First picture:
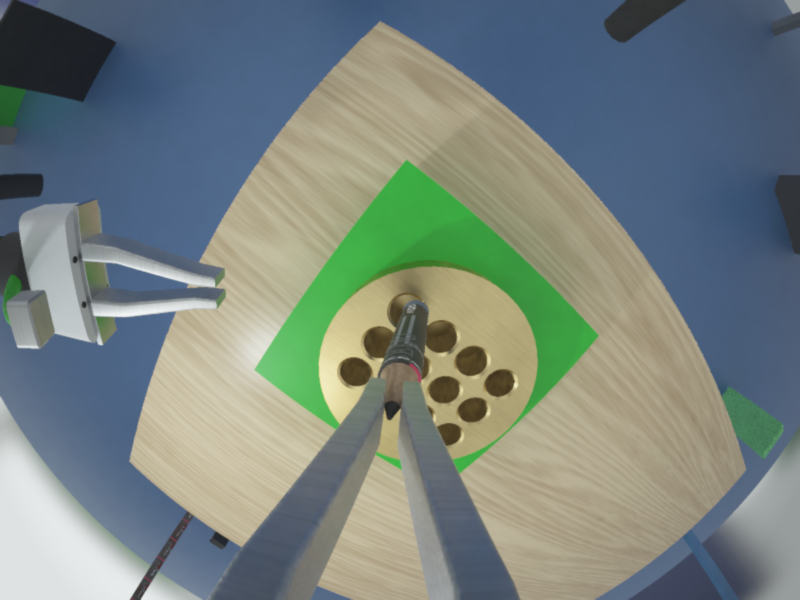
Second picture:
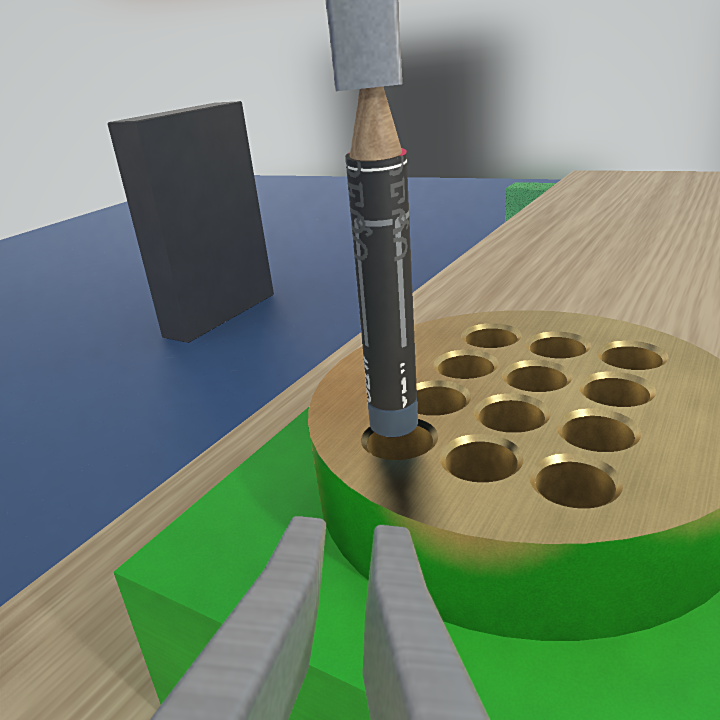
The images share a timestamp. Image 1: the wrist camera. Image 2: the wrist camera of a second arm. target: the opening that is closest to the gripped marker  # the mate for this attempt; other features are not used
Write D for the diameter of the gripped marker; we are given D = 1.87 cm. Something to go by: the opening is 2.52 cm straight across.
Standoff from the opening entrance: 2.1 mm
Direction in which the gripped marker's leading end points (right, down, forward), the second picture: [0.08, 0.86, 0.51]
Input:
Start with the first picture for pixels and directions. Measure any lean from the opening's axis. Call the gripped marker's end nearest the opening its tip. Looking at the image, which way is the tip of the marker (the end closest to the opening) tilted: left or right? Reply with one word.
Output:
right
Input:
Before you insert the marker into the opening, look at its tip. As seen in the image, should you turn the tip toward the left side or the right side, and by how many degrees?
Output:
The left side, 5 degrees
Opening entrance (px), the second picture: (399, 437)
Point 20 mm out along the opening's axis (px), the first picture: (406, 320)
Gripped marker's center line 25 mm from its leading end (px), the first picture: (413, 323)
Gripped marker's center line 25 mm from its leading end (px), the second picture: (390, 368)
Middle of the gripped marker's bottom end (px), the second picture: (393, 424)
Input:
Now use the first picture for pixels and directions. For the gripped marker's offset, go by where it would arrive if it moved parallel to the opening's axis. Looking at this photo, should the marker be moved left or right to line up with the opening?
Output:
It should be moved left.
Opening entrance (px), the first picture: (406, 312)
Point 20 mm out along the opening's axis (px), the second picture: (395, 391)
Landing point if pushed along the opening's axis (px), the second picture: (394, 428)
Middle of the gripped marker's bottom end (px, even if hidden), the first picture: (416, 312)
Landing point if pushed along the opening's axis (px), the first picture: (416, 311)
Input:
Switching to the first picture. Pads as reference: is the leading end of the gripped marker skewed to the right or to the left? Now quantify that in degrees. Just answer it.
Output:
5° right
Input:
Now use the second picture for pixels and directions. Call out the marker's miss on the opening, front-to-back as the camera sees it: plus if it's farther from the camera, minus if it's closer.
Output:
+6.4 mm
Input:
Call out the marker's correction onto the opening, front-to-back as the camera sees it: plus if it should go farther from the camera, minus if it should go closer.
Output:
-6.4 mm
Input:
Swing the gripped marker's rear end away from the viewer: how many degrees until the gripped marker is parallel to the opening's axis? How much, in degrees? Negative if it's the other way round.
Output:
+5
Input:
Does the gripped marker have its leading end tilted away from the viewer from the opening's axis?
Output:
Yes
